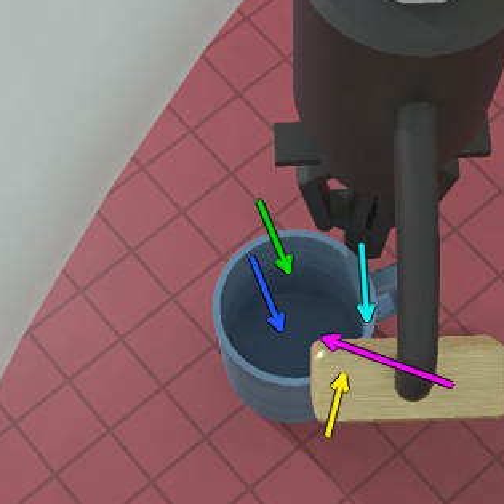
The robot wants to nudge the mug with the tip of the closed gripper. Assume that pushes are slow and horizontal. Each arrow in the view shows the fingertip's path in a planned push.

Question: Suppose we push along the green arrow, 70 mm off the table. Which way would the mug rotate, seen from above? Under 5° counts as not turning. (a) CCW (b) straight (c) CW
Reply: b
